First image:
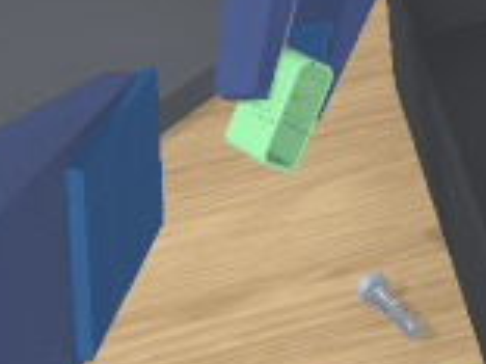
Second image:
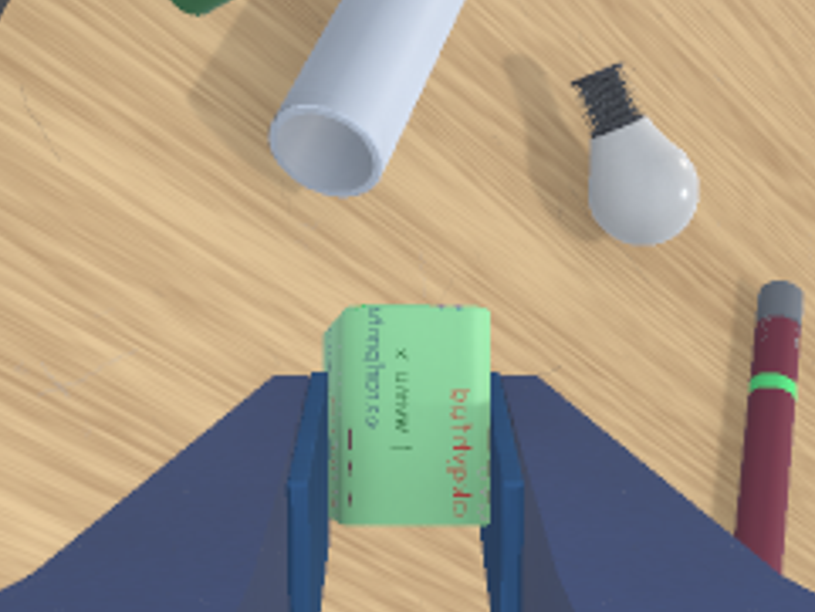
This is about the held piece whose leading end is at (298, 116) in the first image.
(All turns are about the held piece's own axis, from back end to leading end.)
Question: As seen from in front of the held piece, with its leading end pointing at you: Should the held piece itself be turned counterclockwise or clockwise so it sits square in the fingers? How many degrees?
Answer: 7 deg clockwise
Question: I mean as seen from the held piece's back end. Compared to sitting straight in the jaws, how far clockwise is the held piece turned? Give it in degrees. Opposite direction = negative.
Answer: 7
